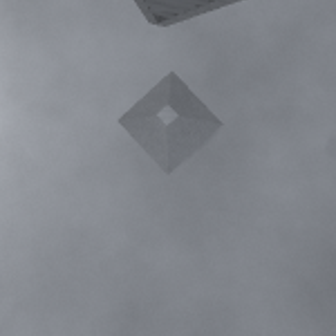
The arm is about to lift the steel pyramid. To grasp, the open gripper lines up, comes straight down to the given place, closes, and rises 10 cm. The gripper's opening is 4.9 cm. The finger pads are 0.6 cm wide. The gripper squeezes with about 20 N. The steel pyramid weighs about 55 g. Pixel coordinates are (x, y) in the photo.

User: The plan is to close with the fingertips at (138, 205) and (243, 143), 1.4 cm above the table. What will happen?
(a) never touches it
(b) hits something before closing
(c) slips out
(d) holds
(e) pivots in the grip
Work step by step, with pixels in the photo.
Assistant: Way in: clear.
Between the pads: nothing. They close 1.6 cm to the side of it.
Answer: a
